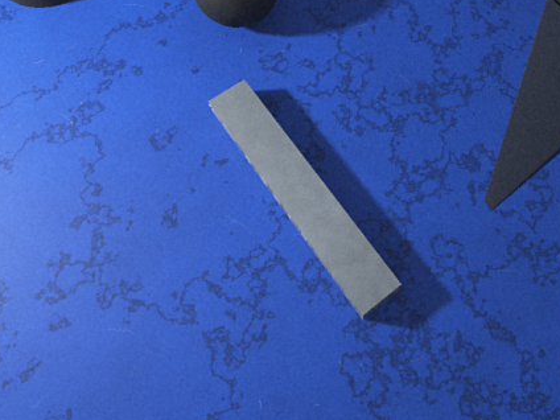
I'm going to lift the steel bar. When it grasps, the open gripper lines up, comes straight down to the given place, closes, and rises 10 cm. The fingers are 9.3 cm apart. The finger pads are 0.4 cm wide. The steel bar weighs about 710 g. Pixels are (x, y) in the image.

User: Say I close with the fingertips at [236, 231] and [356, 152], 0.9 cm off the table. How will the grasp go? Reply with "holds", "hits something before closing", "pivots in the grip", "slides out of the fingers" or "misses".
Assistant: holds
